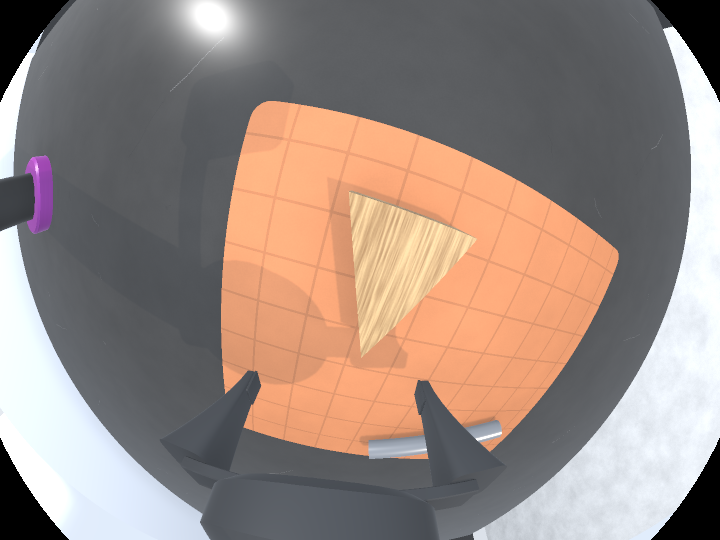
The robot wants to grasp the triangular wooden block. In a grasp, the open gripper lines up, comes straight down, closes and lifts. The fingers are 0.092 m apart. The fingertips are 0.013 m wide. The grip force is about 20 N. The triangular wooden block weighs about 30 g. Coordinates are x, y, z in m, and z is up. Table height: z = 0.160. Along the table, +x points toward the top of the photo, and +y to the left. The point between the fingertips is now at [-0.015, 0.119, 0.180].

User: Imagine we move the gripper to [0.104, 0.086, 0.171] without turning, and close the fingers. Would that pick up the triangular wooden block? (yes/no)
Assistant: no

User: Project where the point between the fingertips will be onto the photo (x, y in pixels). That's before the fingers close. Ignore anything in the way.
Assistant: [406, 154]

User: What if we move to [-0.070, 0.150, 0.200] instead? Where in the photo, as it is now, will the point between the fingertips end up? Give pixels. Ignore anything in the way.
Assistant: [293, 455]
